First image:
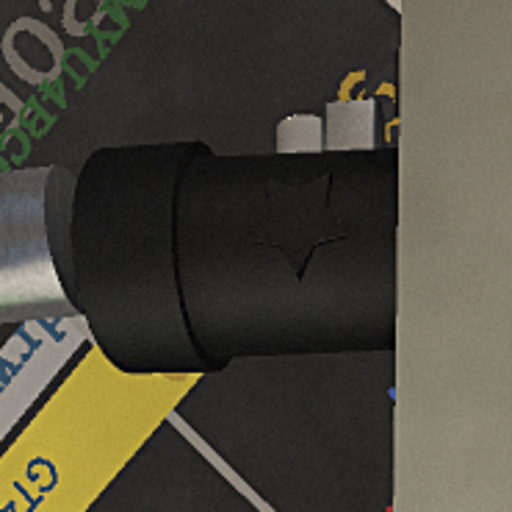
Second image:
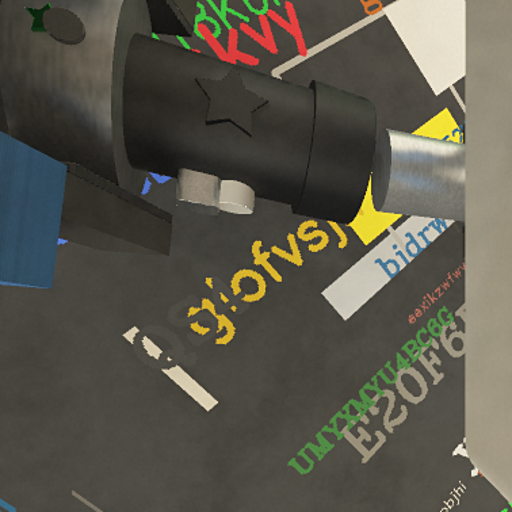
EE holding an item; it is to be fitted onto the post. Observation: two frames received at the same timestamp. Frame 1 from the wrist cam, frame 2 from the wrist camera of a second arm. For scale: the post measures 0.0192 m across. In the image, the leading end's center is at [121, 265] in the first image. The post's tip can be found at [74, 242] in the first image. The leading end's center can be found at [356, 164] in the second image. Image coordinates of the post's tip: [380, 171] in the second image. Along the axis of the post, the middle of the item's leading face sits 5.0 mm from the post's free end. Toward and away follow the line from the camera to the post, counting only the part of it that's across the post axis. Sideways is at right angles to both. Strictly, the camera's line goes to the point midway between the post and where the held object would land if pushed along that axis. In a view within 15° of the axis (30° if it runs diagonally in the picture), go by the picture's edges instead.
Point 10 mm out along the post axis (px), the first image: [146, 234]
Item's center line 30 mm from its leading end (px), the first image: [331, 255]
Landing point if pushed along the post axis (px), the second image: [376, 167]
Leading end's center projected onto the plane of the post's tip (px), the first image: [87, 268]
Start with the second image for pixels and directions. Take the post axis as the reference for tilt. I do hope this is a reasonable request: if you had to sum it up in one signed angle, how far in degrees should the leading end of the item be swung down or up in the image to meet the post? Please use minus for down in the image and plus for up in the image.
+6.2°
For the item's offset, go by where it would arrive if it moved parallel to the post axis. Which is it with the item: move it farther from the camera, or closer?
Move it closer to the camera, 4.6 mm.
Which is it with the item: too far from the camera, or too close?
Too far from the camera, 4.6 mm.
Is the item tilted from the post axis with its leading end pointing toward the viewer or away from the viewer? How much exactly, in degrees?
Away, 2.9°
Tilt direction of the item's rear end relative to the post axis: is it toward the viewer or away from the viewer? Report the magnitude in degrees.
Toward, 2.9°
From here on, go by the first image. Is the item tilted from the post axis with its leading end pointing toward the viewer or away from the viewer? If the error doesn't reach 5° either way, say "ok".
Away
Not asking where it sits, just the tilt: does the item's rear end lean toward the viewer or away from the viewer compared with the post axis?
Toward
